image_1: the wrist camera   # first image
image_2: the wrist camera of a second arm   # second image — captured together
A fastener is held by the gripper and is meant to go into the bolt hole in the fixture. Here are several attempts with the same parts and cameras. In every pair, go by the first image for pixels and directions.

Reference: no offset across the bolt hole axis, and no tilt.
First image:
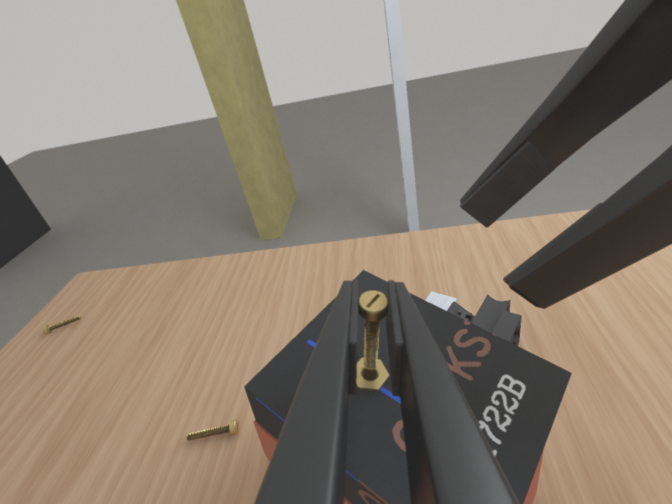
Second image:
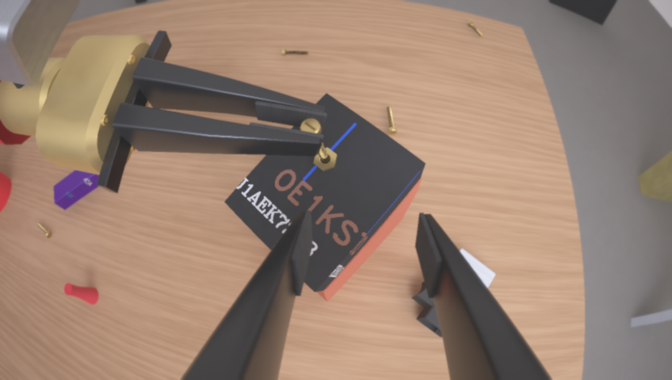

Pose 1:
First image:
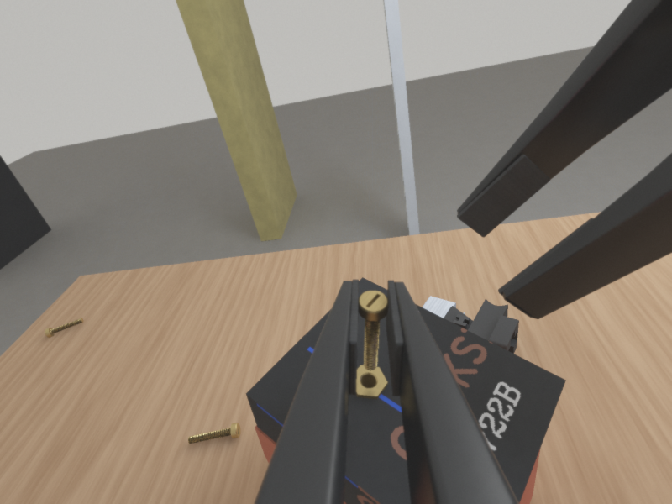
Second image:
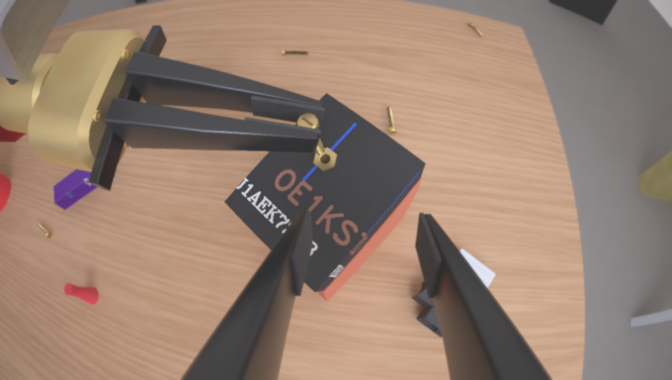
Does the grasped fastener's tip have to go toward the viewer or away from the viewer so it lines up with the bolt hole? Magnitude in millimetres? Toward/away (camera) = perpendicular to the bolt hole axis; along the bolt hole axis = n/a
away, 0.4 mm
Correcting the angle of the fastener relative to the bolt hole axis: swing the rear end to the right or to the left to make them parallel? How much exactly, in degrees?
0 deg
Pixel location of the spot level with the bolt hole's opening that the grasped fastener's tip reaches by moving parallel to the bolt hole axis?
x=369, y=381

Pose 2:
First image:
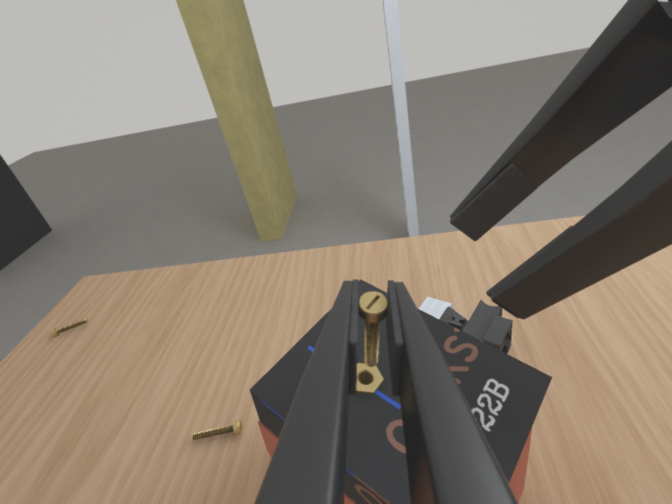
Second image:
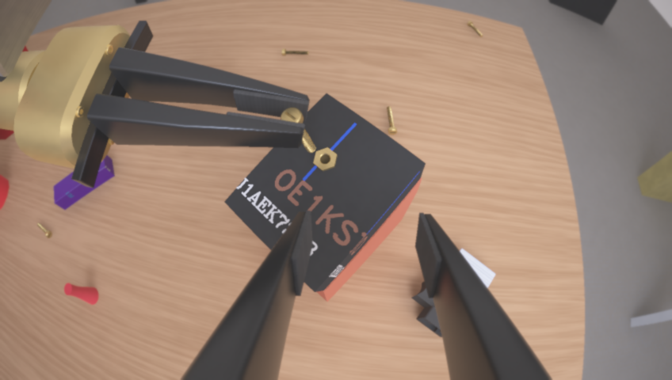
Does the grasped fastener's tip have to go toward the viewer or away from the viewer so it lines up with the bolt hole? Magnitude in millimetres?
away, 3.9 mm
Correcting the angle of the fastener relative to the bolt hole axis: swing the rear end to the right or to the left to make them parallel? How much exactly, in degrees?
0 deg
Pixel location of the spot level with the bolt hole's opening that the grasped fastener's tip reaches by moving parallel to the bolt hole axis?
x=369, y=386
